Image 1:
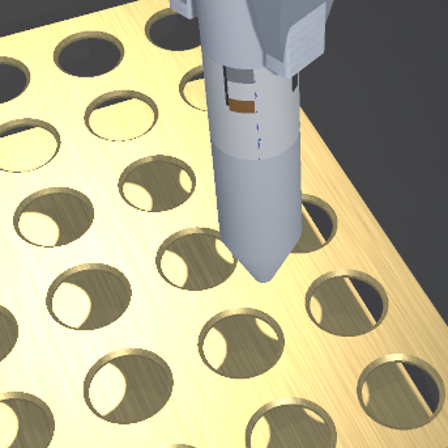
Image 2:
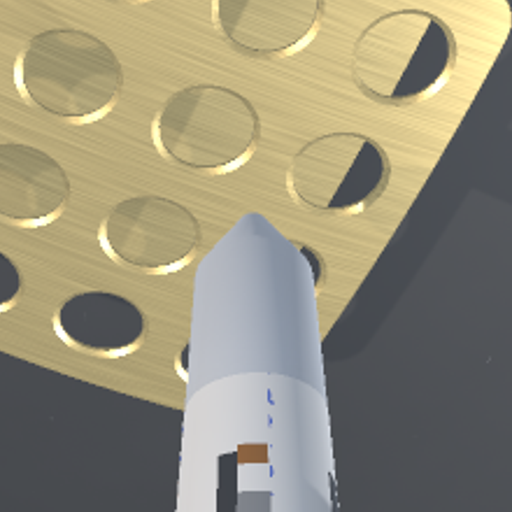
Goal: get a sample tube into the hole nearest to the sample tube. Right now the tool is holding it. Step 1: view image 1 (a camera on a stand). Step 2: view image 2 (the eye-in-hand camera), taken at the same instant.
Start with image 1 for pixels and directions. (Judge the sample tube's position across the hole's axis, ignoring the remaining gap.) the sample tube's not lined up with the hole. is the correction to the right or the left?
to the left

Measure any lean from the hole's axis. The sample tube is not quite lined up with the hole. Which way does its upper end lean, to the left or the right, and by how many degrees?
To the left, 2°

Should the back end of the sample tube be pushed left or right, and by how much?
Right, 2°

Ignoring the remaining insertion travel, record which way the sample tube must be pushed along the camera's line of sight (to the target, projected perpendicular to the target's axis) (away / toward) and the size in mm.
Away, 6.1 mm

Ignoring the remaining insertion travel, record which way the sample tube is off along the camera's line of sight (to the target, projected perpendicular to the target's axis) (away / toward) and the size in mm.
Toward, 6.1 mm
